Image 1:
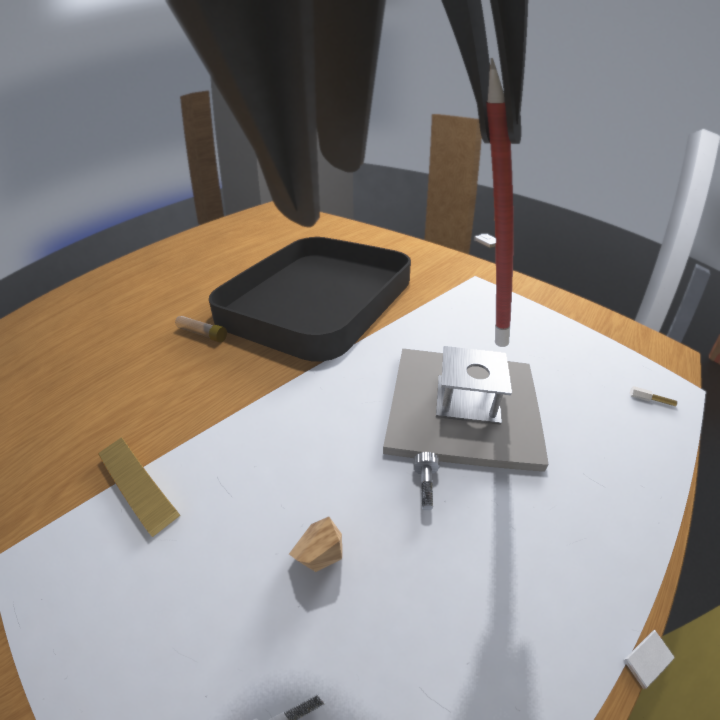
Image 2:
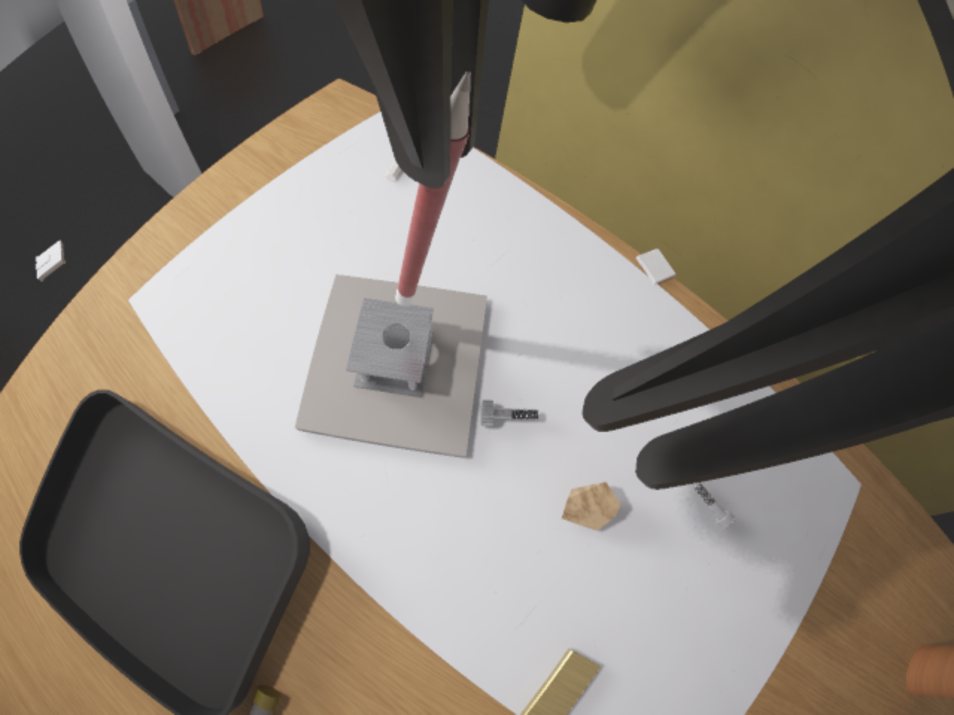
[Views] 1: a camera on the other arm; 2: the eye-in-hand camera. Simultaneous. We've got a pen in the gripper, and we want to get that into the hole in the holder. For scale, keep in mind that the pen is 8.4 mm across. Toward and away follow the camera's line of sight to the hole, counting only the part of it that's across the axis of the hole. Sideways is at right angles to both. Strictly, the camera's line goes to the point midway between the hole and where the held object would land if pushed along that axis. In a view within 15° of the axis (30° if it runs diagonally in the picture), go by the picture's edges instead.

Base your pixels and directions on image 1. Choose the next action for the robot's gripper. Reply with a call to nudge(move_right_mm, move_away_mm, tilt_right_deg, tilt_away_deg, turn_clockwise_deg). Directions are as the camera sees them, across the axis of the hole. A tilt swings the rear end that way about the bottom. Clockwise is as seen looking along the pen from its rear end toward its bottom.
nudge(-9.5, 1.3, 8, 11, 0)
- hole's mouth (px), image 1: [478, 371]
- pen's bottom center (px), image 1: [501, 343]
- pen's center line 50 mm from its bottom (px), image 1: [504, 267]
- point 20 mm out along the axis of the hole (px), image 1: [484, 344]
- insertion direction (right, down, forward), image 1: [0.01, 0.78, 0.62]
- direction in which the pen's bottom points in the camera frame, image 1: [0.21, 0.69, 0.69]
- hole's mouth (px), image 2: [396, 336]
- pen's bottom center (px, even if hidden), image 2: [404, 298]
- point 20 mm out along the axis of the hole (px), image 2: [394, 318]
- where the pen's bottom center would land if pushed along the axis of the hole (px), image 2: [406, 321]
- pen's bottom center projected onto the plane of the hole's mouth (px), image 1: [493, 376]
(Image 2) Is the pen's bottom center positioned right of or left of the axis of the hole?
right
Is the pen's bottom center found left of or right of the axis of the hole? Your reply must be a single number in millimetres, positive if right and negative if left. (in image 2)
5.7
